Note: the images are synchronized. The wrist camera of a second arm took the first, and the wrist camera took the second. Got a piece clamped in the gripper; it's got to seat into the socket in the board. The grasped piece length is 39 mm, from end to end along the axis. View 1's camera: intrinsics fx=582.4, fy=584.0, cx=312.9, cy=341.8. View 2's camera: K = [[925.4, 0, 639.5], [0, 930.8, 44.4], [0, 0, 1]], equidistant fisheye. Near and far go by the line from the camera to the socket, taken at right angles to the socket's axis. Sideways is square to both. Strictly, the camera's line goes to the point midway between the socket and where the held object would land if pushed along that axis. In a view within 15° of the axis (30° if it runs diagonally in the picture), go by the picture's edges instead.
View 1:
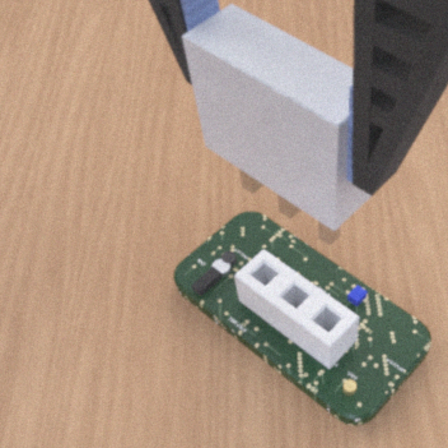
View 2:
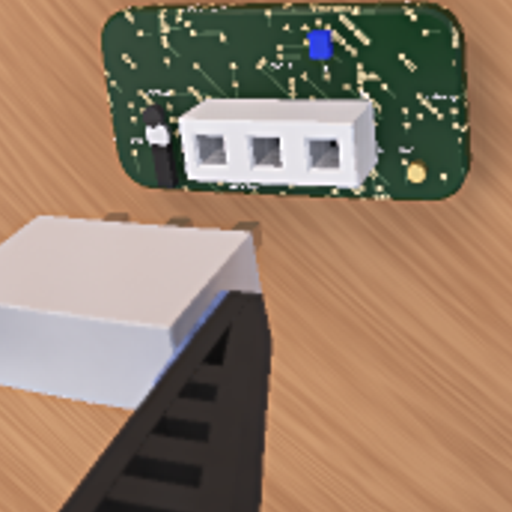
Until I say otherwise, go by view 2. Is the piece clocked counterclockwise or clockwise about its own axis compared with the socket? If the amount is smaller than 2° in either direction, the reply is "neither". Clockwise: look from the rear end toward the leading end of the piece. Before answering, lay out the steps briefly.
Across its leading end, its midline runs from (181, 217) to (185, 238)
Matched to the socket, that would run from (181, 217) to (185, 238)
So it's rolled about 0°
Answer: neither
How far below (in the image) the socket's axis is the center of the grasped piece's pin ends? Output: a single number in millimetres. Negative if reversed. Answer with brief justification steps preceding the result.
Leading end at (183, 227), socket at (265, 153)
Gap along the axis ≈ 34.7 mm
Pushed straight in, it lands at (262, 151)
Its miss has a component of 3.3 px up in the image
Scale that way ≈ 5.25 px/mm
Offset = 3.3 / 5.25 = 0.6 mm
Answer: -0.6
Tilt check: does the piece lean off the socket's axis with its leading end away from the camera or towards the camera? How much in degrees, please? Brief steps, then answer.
Leading end at (183, 227)
30 mm back along its center line: (90, 321)
If it were straight, that would be at (90, 321)
The difference has a component of 0.1 px towards the camera
At about 5.02 px/mm, that's 0.1 / 5.02 = 0.0 mm
Its rear end leans asin(0.0 / 30) = 0° that way
Answer: 0°
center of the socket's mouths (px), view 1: (295, 295)
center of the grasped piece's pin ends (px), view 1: (289, 210)
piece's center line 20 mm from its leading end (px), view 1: (285, 144)
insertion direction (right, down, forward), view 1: [0.01, 0.48, 0.88]
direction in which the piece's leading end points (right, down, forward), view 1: [0.01, 0.48, 0.87]
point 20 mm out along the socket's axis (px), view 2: (223, 194)
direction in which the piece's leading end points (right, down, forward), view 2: [0.00, -0.24, 0.97]
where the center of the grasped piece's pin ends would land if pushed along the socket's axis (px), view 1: (294, 293)
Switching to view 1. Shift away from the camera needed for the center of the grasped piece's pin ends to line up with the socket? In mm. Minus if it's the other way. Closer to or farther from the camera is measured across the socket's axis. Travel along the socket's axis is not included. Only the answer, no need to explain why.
-0.6
